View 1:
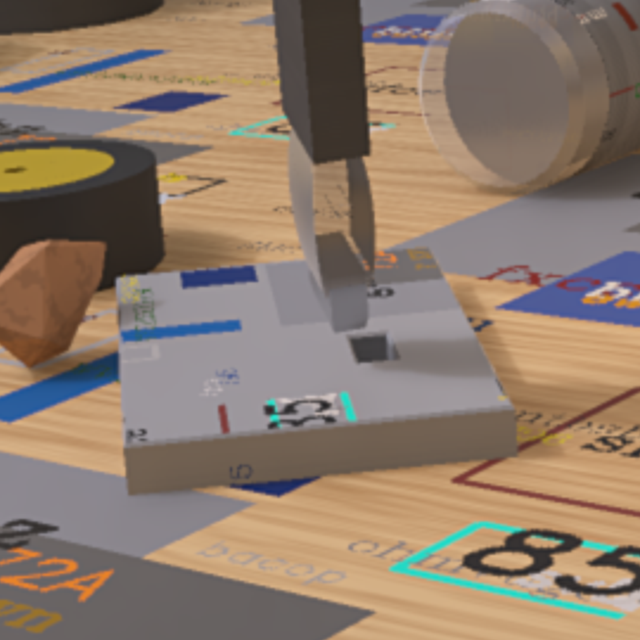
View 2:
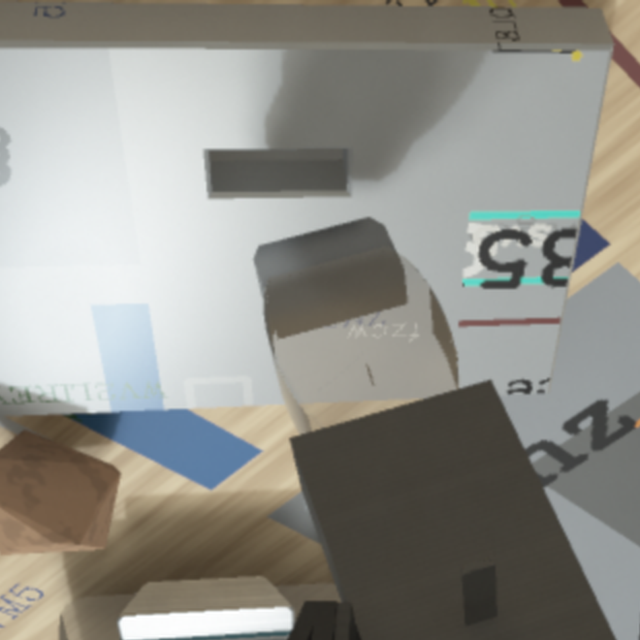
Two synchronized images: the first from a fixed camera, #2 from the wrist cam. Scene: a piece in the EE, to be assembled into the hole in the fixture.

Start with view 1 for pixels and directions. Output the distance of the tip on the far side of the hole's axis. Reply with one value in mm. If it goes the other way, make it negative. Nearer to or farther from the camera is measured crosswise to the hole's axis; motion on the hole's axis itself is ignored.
-3.6

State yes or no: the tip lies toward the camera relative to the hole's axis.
yes

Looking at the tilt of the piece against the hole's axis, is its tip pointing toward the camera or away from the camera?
away

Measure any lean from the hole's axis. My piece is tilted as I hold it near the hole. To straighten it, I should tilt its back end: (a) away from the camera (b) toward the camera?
a

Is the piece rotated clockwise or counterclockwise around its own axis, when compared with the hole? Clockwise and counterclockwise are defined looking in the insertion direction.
counterclockwise

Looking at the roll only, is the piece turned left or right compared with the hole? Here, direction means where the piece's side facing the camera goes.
right
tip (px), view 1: [340, 312]
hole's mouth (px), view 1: [372, 346]
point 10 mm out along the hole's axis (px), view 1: [367, 276]
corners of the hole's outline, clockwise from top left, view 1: [348, 335], [386, 331], [397, 358], [358, 362]
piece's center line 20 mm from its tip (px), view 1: [329, 176]
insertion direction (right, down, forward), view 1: [0.09, 0.95, 0.31]
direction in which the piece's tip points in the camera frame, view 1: [0.09, 0.86, 0.50]
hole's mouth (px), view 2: [279, 173]
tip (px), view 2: [316, 246]
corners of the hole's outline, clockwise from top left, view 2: [208, 152], [348, 151], [347, 193], [211, 195]
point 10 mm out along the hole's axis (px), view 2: [285, 238]
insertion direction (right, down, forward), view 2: [-0.16, -0.80, 0.58]
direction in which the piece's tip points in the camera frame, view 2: [-0.35, -0.78, 0.52]
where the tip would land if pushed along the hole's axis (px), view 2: [312, 207]
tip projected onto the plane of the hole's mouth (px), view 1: [343, 356]
